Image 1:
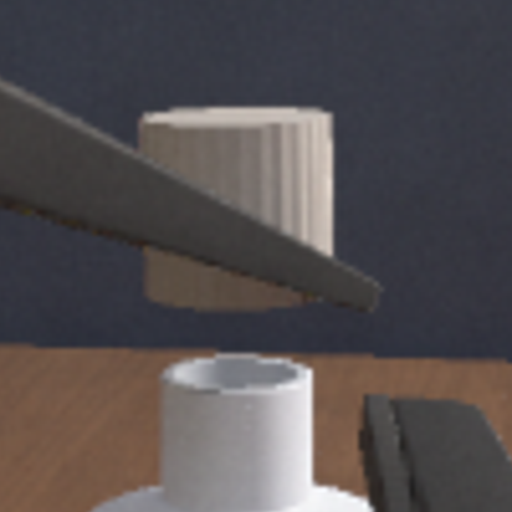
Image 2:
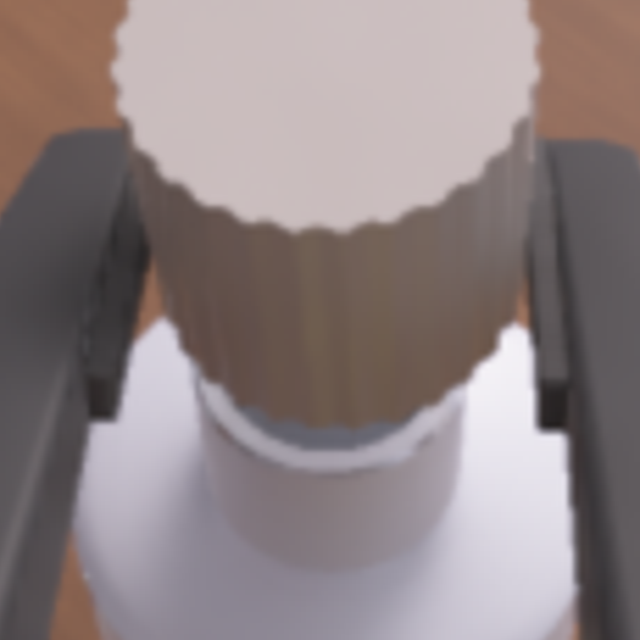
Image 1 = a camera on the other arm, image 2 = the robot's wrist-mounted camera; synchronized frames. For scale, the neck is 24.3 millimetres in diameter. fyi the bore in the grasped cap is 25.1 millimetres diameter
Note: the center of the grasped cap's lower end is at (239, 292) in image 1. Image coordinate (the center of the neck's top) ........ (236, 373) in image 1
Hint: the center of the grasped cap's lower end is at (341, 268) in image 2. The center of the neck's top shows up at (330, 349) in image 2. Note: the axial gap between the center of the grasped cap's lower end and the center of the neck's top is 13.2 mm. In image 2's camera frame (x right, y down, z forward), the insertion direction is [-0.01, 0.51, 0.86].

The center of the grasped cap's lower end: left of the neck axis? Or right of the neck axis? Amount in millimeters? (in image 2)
right, 1.1 mm
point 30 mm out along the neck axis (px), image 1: (235, 186)
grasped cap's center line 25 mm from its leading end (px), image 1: (236, 134)
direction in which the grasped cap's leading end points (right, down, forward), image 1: [0.04, 0.95, 0.30]
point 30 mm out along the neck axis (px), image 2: (324, 146)
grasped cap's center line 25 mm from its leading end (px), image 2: (327, 78)
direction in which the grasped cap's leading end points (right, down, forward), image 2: [0.02, 0.51, 0.86]
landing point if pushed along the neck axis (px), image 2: (343, 350)
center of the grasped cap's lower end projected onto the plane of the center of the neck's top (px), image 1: (240, 374)
